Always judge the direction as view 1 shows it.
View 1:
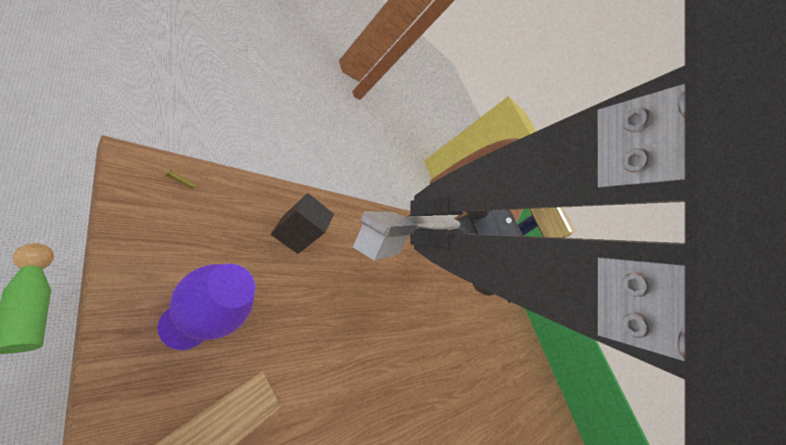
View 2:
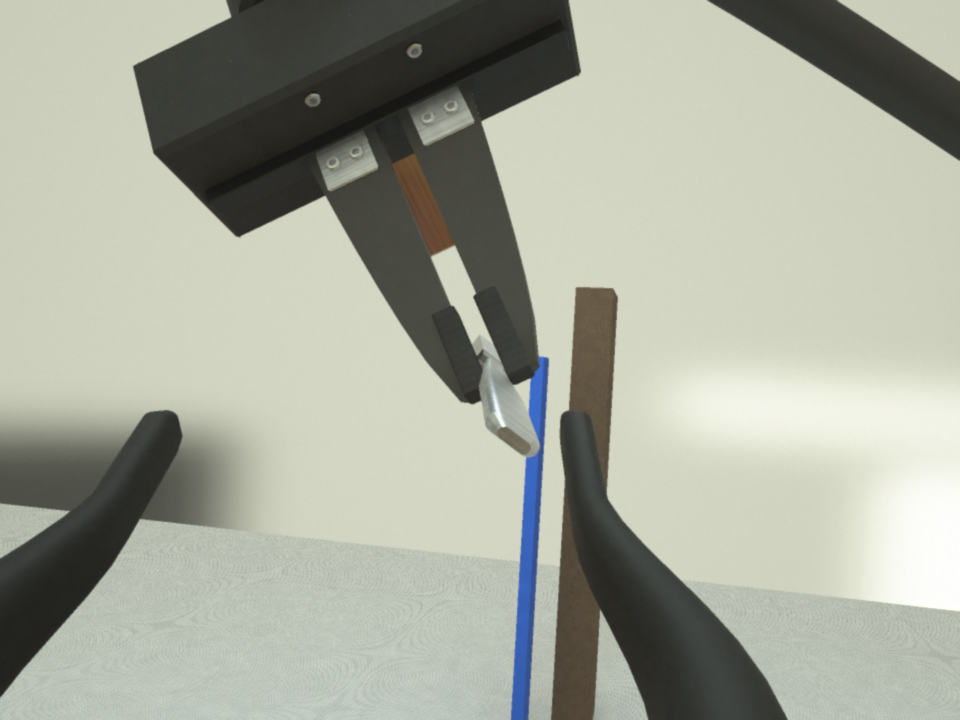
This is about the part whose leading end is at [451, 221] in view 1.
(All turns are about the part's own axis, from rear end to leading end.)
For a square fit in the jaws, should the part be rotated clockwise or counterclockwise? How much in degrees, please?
counterclockwise, 27 deg
